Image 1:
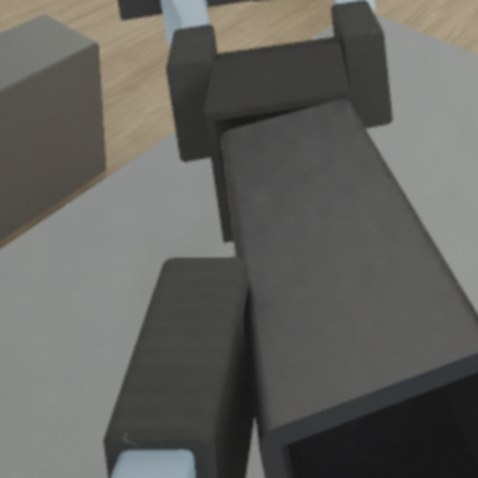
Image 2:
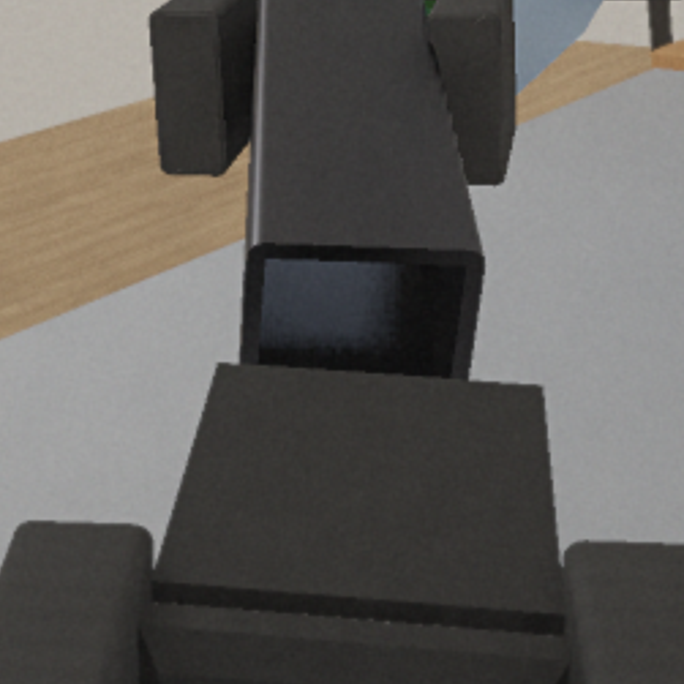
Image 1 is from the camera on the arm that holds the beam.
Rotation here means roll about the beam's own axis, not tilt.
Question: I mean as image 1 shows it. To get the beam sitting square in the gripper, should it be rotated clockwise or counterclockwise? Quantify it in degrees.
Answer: 10 deg clockwise
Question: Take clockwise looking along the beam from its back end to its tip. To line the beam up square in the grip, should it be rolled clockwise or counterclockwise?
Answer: Clockwise
